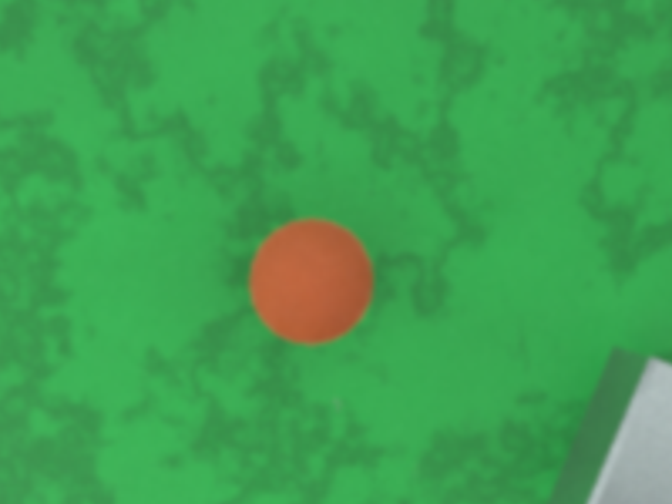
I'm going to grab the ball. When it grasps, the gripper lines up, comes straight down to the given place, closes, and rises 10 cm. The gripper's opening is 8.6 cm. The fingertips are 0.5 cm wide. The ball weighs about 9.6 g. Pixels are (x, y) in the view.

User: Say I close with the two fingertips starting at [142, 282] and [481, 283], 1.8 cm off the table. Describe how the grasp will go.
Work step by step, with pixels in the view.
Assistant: Way in: clear.
The fingers overlap it by 1.3 cm from their tips.
Width at the pads: 3.0 cm
Once gripped, the pads press on it about 10° from head-on.
Weight: about 9.6 g
Center of mass: [311, 282], 0.1 cm horizontally from the middle of where it's gripped
The pads can hold that.
Answer: It's held firmly, and lifts cleanly.
